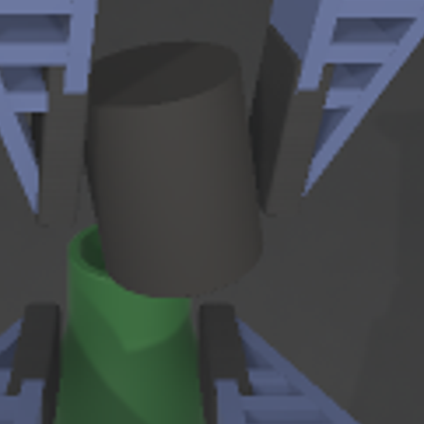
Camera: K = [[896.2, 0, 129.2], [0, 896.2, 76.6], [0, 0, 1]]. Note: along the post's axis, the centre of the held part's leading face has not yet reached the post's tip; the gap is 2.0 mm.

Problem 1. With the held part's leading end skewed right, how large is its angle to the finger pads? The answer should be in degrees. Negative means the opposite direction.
14
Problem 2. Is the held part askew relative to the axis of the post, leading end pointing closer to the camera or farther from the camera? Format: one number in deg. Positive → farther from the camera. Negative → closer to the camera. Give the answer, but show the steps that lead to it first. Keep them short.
If it were straight, the held part would be seen about 59° from end-on
It's seen about 58° from end-on
Its back end leans 59 - 58 = 1° closer to the camera, so its leading end points farther from the camera
Final answer: 1
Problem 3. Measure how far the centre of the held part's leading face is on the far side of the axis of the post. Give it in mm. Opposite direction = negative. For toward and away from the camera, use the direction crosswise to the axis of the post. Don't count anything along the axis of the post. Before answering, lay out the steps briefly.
Leading end at x=183, y=251, post at x=129, y=247
Gap along the axis ≈ 2.0 mm
Pushed straight on, it lands at x=183, y=263
Its miss has a component of 15.2 px closer to the camera
Scale that way ≈ 3.47 px/mm
Offset = 15.2 / 3.47 = 4.4 mm
Final answer: -4.4
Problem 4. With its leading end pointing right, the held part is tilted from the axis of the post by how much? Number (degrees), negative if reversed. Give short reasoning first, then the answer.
Leading end at x=183, y=251
20 mm back along its center line: x=163, y=130
If it were straight, that would be at x=186, y=127
The difference has a component of 23.1 px left
At about 7.13 px/mm, that's 23.1 / 7.13 = 3.2 mm
Its back end leans asin(3.2 / 20) = 9° that way, so its leading end points right
Final answer: 9
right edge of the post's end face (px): x=191, y=248
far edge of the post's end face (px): x=131, y=217
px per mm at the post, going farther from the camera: 3.4
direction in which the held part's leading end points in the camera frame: [0.16, 0.92, 0.35]
